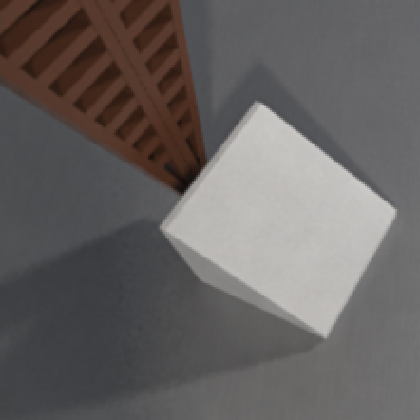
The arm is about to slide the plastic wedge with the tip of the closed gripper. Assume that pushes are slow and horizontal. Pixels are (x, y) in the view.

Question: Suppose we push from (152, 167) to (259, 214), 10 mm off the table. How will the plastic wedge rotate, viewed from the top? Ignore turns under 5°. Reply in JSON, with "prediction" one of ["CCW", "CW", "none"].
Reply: {"prediction": "none"}
